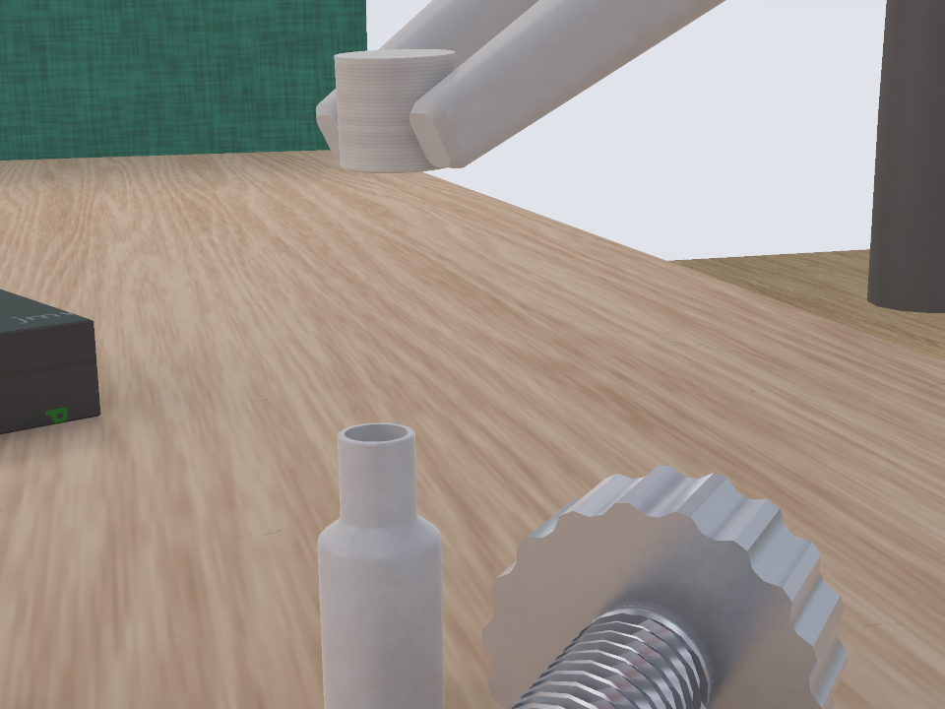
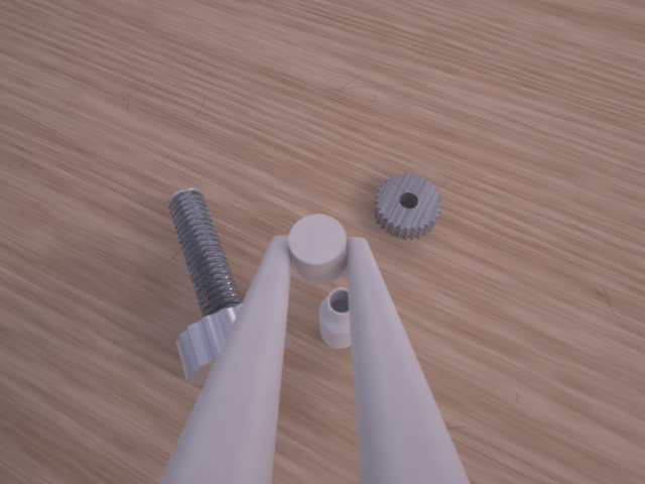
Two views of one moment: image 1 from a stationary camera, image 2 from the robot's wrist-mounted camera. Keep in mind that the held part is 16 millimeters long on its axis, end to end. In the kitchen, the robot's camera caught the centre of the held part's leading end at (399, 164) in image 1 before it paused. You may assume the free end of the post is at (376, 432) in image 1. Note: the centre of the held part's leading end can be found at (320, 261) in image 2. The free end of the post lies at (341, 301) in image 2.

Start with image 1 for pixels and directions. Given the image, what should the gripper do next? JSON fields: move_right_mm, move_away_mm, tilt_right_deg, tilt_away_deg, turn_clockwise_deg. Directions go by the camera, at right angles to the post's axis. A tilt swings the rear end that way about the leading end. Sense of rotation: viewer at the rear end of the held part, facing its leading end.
{"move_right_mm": -4.6, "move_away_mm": 6.4, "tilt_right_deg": 1, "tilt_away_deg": 4, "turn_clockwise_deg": 0}
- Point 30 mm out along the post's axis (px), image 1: (370, 243)
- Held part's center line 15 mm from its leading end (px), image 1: (395, 59)
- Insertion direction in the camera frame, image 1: [0.01, 0.98, 0.22]
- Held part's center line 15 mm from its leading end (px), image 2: (317, 239)
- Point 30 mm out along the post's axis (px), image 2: (343, 275)
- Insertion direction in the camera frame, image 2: [0.02, 0.42, 0.91]
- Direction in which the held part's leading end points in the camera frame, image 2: [0.06, 0.47, 0.88]
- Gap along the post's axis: 42 mm
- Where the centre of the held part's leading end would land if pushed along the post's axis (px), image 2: (322, 300)
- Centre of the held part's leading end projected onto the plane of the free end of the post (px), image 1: (406, 443)
